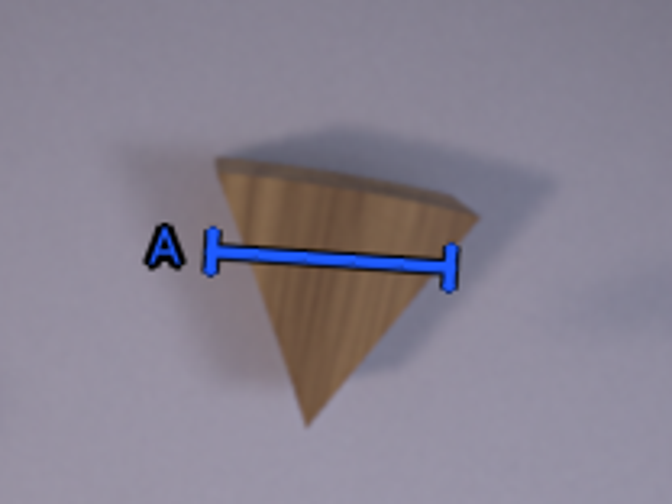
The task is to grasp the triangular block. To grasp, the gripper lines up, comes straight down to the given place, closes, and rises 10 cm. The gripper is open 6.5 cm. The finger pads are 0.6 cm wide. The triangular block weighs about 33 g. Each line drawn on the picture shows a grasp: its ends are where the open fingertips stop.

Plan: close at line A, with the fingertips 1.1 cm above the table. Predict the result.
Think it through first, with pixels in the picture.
Open fingertips: (211, 251) and (450, 267)
Way in: clear.
The fingers overlap it by 1.2 cm from their tips.
Width at the pads: 4.8 cm
Once gripped, the pads press on it about 25° from head-on.
Weight: about 33 g
Center of mass: (330, 263), 0.2 cm horizontally from the middle of where it's gripped
The pads can hold that.
Answer: It's held firmly, and lifts cleanly.
